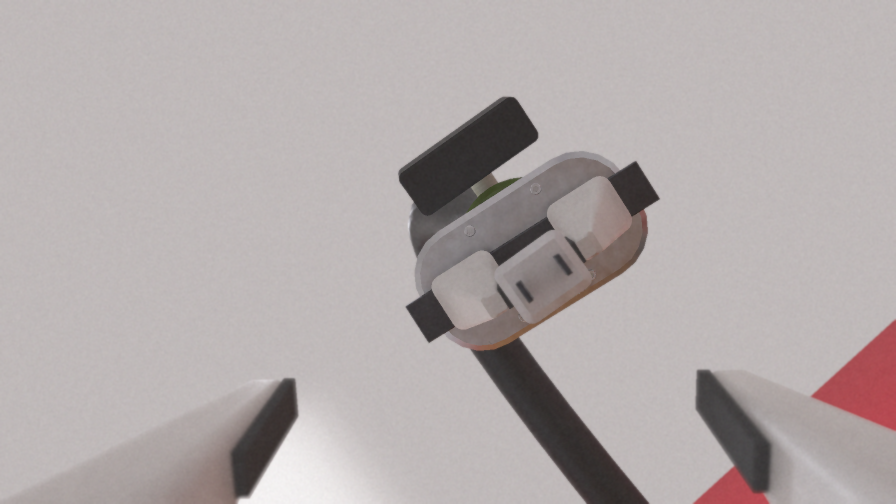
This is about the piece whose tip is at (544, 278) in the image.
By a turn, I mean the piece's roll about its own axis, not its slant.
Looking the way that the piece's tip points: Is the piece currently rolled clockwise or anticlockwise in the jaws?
clockwise
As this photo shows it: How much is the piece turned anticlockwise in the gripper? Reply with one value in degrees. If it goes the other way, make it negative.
+3
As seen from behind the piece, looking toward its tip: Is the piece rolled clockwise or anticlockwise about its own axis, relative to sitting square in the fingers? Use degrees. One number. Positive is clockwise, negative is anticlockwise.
+3
